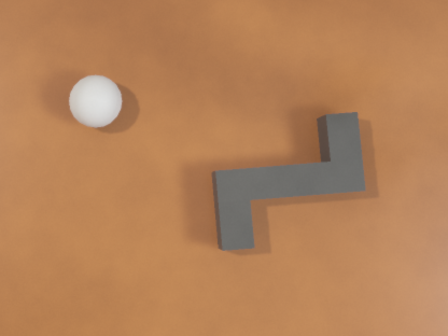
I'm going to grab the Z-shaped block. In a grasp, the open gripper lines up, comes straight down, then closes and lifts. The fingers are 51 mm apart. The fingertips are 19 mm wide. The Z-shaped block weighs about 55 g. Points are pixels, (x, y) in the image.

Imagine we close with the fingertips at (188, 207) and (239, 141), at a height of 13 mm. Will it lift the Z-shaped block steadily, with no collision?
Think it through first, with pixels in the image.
Way in: clear.
The fingers overlap it by 10 mm from their tips.
They meet a corner or a slope.
That's too steep for friction to hold.
Answer: No
